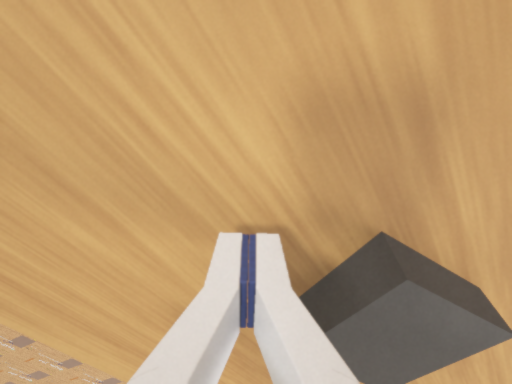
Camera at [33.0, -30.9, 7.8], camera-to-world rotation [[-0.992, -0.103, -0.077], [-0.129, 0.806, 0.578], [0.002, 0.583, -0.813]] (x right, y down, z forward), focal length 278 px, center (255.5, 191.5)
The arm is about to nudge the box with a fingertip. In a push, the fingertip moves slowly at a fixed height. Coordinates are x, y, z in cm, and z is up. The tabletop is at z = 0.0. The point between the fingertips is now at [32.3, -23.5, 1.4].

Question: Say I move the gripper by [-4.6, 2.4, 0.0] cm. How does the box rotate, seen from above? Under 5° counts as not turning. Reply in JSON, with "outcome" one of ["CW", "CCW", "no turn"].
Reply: {"outcome": "no turn"}

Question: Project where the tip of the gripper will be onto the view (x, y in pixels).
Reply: [354, 307]

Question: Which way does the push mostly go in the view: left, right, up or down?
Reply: right

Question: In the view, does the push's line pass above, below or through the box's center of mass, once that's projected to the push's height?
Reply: Through it

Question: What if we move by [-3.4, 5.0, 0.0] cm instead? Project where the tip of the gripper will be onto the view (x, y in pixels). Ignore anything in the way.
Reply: [309, 337]

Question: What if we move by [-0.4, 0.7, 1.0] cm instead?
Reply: [257, 296]

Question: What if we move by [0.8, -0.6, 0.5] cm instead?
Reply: [225, 255]
